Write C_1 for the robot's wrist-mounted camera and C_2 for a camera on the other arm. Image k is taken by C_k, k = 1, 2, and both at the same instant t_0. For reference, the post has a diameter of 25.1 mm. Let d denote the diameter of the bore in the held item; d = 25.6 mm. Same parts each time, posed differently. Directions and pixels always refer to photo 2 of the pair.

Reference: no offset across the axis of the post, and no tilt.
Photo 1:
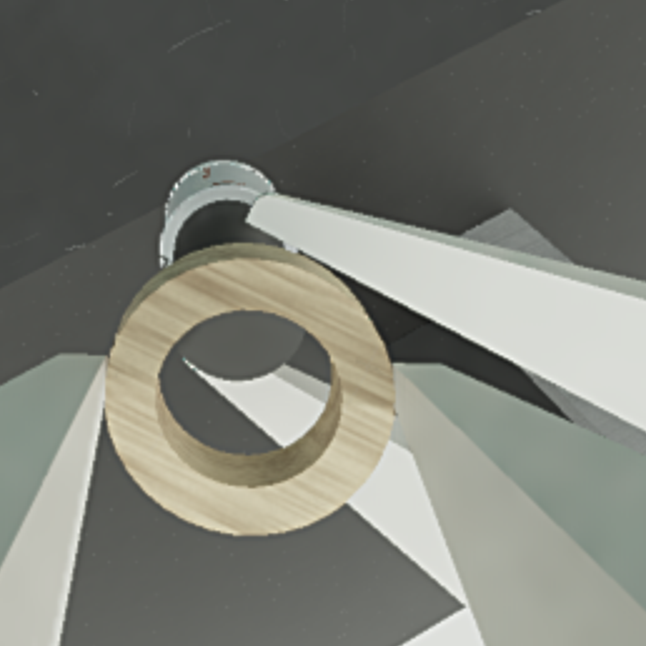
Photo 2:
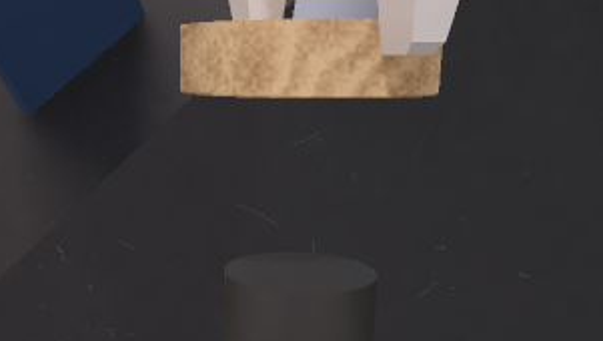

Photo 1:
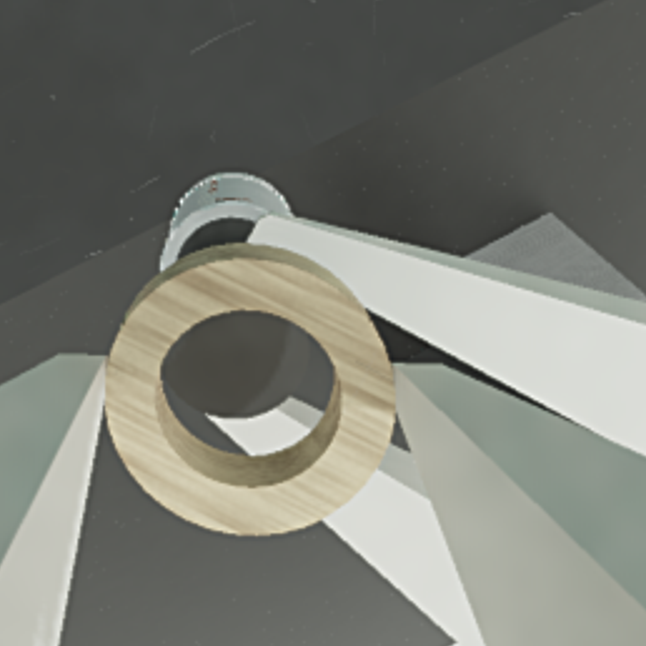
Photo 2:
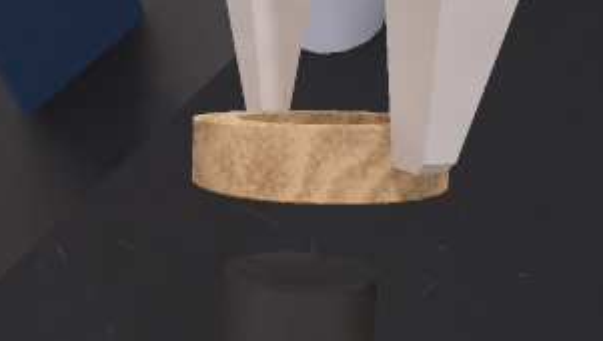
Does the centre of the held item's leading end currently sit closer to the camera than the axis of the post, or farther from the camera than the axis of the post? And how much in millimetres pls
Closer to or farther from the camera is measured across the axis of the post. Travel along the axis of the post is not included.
closer, 1.2 mm
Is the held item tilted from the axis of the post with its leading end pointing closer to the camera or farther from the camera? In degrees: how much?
0.0 deg
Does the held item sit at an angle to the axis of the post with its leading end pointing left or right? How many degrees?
0.0 deg
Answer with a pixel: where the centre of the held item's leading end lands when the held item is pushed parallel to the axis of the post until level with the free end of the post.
(312, 273)

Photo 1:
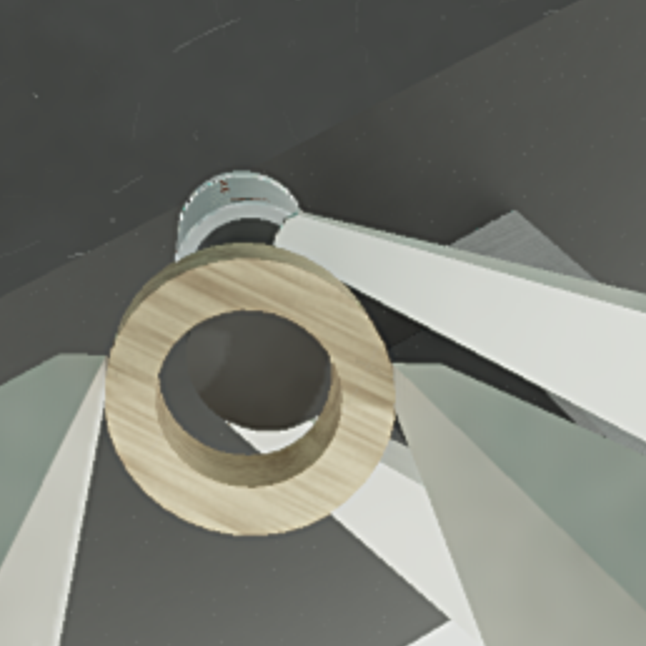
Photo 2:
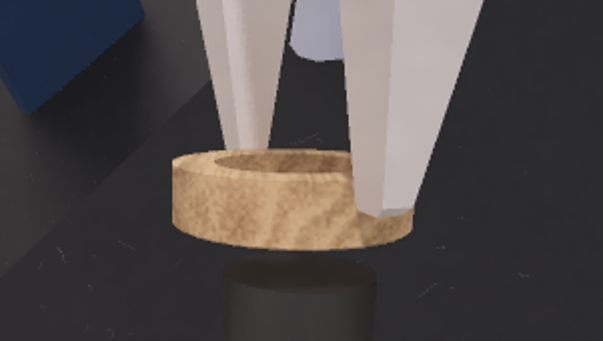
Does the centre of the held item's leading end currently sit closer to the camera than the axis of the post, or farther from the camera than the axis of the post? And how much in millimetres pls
farther, 3.3 mm
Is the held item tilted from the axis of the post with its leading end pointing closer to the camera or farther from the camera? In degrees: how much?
0.0 deg
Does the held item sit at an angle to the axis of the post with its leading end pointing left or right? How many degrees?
0.0 deg
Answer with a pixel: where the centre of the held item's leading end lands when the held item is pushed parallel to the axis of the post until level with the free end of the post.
(288, 265)

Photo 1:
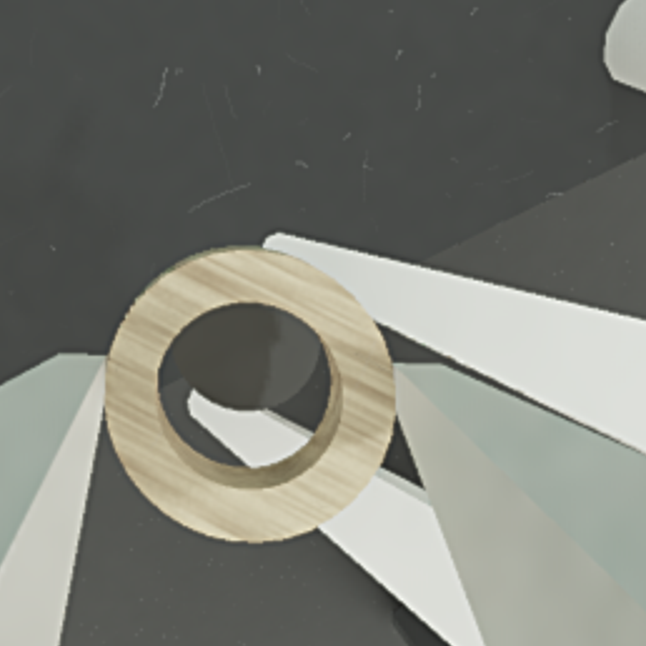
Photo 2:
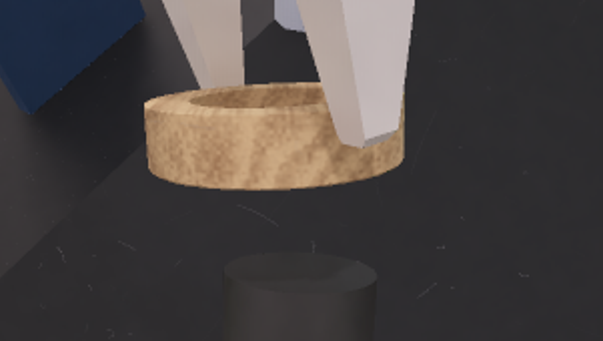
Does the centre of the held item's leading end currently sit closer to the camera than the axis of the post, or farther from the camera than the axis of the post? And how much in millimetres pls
closer, 1.9 mm
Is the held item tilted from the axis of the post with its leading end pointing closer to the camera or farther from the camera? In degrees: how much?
farther, 4.4 deg
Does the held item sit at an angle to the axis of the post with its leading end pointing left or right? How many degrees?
right, 3.0 deg
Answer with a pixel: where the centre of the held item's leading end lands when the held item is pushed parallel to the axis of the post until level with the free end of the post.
(270, 272)
